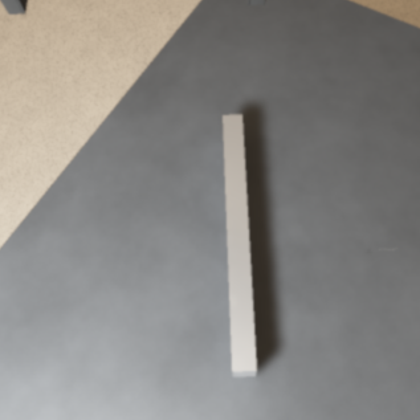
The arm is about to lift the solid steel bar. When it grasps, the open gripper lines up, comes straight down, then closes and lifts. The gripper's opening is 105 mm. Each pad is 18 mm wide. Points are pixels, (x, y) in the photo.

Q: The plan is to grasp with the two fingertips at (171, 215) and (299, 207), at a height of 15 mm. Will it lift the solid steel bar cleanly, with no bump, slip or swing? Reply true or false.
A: true
